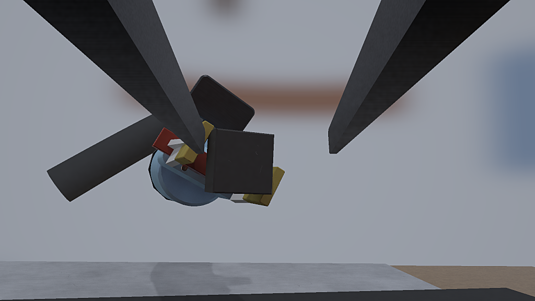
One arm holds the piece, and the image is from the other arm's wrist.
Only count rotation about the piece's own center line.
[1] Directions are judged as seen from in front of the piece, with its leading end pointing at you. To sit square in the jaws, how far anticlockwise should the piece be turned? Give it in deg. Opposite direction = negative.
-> -27
